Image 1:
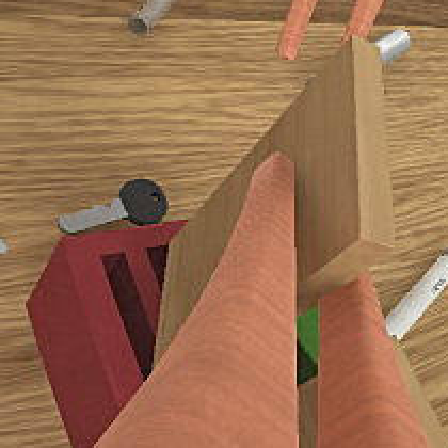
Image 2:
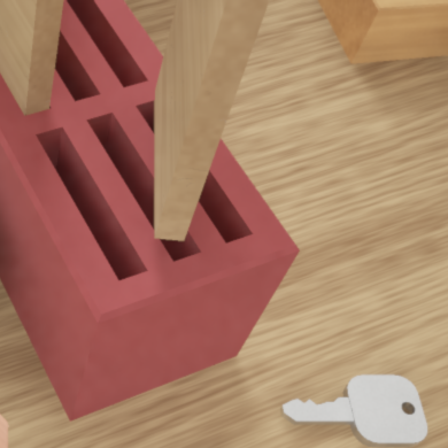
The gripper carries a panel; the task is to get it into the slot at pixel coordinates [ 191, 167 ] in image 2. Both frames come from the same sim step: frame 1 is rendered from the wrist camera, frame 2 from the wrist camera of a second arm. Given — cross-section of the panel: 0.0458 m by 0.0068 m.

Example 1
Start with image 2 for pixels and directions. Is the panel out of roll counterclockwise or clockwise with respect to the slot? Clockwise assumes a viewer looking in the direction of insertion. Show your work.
Across its tip, its midline runs from [154, 161] to [182, 164]
Matched to the slot, that would run from [156, 166] to [180, 158]
So it's rolled about 28° clockwise
Final answer: clockwise

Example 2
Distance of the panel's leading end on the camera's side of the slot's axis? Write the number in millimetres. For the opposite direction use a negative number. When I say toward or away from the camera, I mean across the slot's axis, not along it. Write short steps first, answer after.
Image 2: tip at [168, 162], slot at [191, 167]
Image 1: tip at [170, 317], slot at [139, 329]
Let g be the gap along the axis, d the offset away from image 2's camera, and s the offset to the right in image 2
s ≈ -5.7 mm
In image 2 it looks -0.8 mm out along the axis: 0.67 g + 0.75 d + 0.01 s = -0.8
In image 1 it looks 8.4 mm out along the axis: 0.45 g - 0.85 d - 0.26 s = 8.4
Solving: g = 5.0 mm, d = -5.5 mm
Final answer: 5.5

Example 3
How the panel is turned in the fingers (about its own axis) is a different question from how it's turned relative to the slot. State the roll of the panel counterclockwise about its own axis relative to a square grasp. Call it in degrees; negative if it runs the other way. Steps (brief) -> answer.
Across its tip, its midline runs from [154, 161] to [182, 164]
Square in the fingers, that would run from [155, 157] to [181, 168]
So it's rolled about 22° counterclockwise
Final answer: 22

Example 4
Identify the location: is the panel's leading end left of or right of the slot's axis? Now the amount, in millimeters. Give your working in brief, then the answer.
Tip at [168, 162], slot at [191, 167]
Gap along the axis ≈ 5.1 mm
Pushed straight in, it lands at [164, 175]
Its miss has a component of 23.1 px left
Scale that way ≈ 4.05 px/mm
Offset = 23.1 / 4.05 = 5.7 mm
Final answer: 5.7 mm left
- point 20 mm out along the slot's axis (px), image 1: [164, 304]
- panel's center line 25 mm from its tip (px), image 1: [208, 284]
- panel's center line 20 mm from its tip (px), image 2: [185, 105]
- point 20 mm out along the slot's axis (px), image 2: [211, 111]
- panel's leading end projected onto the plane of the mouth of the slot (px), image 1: [164, 323]
